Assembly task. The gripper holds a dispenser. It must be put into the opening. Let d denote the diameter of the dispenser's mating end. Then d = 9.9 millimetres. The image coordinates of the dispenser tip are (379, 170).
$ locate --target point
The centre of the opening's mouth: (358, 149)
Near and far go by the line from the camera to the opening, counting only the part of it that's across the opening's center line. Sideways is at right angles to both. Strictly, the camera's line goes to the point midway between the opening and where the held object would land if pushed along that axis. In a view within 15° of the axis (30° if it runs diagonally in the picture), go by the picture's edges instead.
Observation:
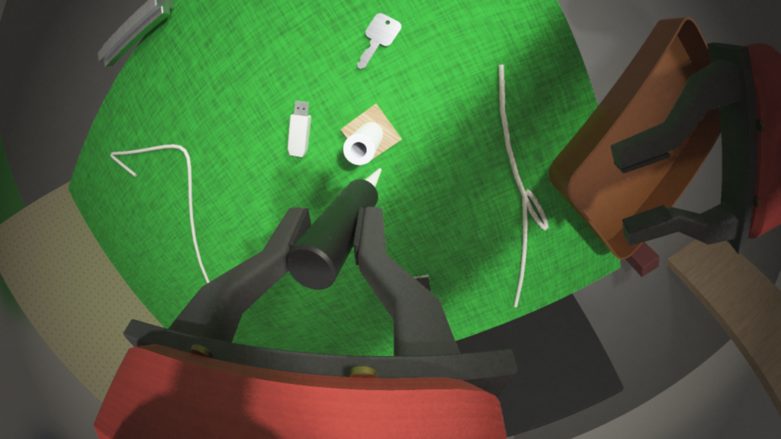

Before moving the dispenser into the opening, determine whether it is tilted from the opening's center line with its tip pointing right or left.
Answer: right
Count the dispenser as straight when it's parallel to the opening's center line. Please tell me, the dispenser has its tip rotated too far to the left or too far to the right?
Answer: Too far to the right.
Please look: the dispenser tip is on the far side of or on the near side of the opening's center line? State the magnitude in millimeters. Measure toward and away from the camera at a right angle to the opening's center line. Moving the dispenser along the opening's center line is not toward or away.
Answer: far side, 4.6 mm
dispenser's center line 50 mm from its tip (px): (358, 199)
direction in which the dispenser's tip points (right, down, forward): [0.17, -0.44, 0.88]
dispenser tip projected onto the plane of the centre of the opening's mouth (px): (380, 168)
